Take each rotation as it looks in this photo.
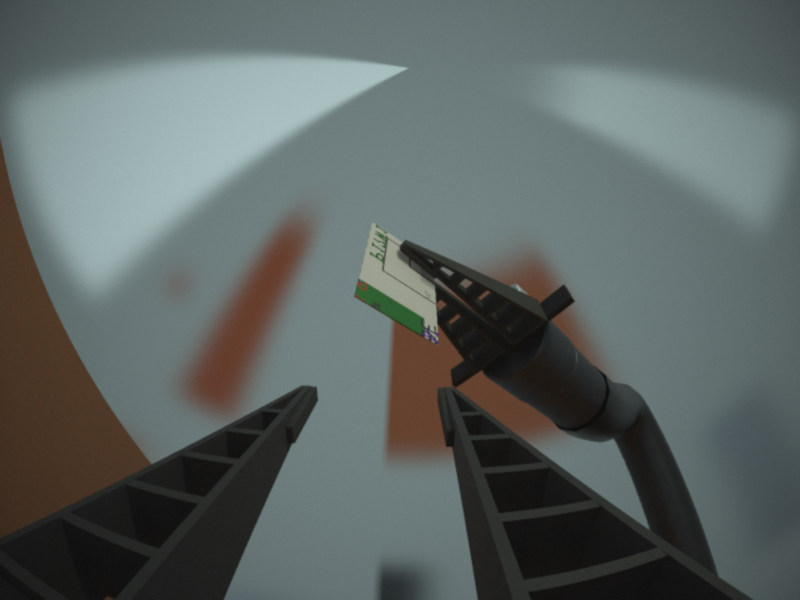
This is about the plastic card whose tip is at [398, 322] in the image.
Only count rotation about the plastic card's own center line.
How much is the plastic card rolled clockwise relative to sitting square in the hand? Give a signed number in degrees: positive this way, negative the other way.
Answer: -5
